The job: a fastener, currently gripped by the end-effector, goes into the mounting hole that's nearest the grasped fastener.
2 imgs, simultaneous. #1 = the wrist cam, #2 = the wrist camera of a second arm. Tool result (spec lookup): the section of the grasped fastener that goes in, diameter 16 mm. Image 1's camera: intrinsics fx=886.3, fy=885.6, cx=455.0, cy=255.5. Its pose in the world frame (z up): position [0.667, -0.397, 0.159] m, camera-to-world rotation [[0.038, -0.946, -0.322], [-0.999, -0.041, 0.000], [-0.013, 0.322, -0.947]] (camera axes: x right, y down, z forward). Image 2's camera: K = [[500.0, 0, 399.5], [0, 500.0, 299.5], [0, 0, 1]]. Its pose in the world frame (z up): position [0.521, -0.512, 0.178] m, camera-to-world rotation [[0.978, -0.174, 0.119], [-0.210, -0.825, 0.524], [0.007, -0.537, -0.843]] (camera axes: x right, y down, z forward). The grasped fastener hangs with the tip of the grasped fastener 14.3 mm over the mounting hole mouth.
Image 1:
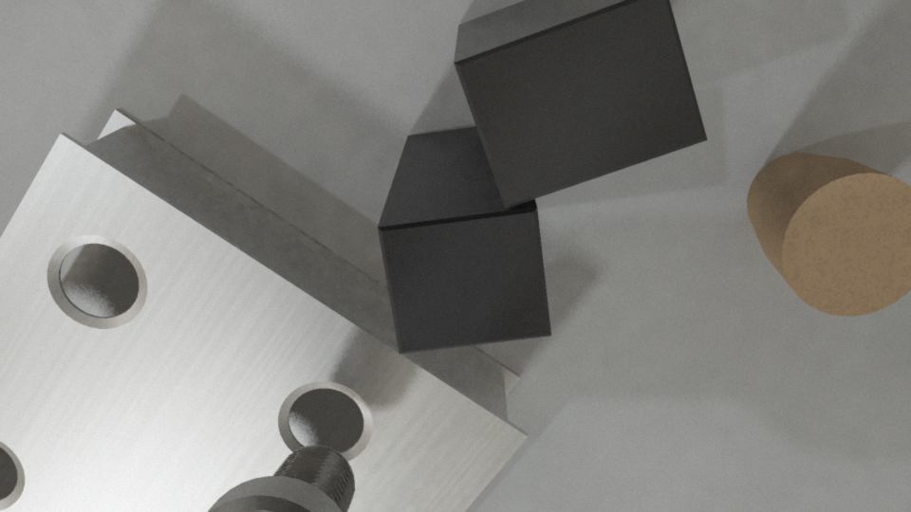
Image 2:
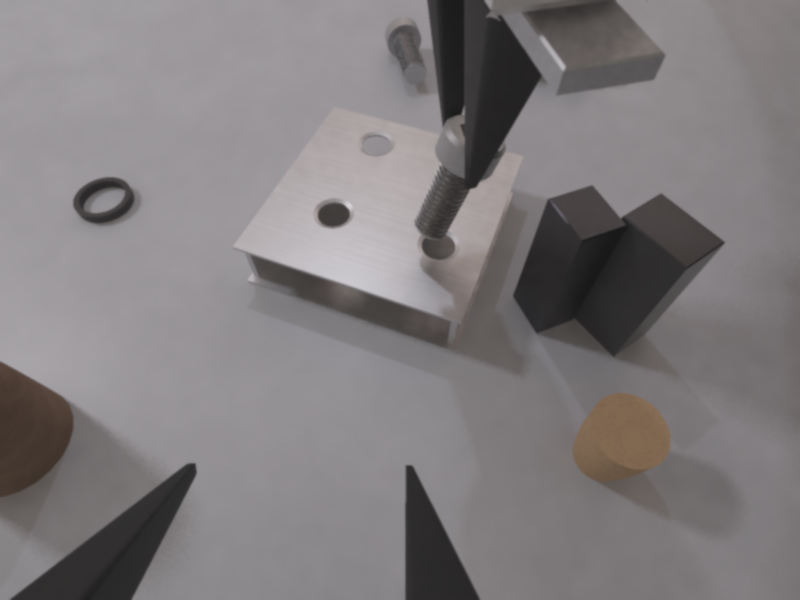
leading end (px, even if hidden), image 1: [316, 482]
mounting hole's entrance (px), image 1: [325, 424]
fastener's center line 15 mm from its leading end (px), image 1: [303, 506]
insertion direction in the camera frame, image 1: [0.01, -0.32, 0.95]
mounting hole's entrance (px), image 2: [438, 245]
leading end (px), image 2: [430, 227]
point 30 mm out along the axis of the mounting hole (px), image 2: [443, 200]
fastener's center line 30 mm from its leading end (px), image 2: [455, 176]
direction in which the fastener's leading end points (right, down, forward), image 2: [-0.29, 0.57, 0.77]
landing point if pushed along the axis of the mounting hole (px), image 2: [428, 247]
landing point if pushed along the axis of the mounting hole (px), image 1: [327, 444]
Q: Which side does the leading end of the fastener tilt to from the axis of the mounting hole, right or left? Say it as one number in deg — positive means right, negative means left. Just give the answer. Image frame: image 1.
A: 5
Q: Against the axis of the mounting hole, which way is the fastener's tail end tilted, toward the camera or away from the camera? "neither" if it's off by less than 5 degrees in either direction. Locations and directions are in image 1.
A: toward
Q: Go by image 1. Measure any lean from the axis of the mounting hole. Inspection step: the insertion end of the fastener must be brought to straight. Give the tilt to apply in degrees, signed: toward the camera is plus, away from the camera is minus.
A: 17°
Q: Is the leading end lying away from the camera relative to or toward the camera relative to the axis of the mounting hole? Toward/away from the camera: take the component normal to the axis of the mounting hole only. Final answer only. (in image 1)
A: away
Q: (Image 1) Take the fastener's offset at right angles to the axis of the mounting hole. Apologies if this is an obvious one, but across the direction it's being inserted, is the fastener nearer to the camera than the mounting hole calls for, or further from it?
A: further
